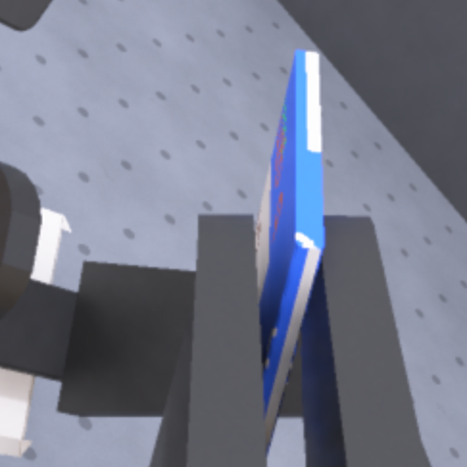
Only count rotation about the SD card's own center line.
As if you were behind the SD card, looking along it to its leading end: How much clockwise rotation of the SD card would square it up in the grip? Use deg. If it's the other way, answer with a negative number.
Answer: -9
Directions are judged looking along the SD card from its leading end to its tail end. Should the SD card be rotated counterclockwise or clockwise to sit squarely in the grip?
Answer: clockwise
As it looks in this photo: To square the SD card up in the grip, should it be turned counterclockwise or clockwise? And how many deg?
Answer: counterclockwise, 9°
